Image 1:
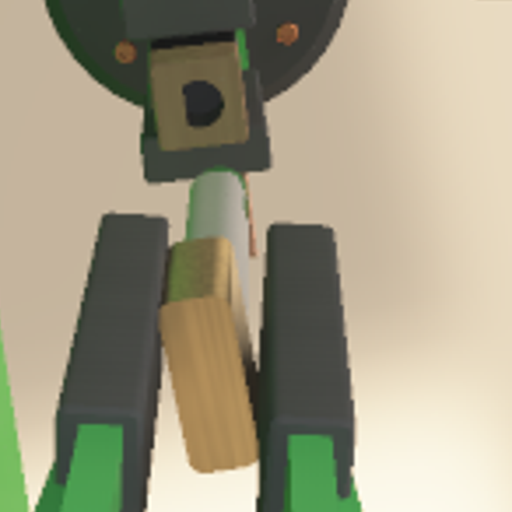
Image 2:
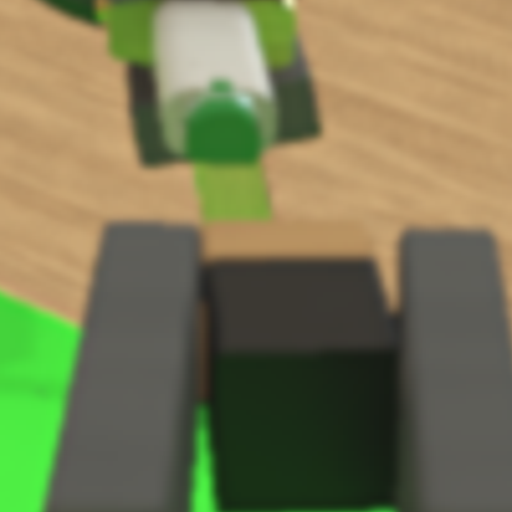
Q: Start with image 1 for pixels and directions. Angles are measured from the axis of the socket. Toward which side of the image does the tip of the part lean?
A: Right
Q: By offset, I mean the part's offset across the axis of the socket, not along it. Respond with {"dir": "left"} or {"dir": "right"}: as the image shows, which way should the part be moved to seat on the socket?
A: {"dir": "left"}
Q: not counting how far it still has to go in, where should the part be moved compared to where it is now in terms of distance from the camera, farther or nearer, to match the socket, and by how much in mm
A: nearer, 2.7 mm
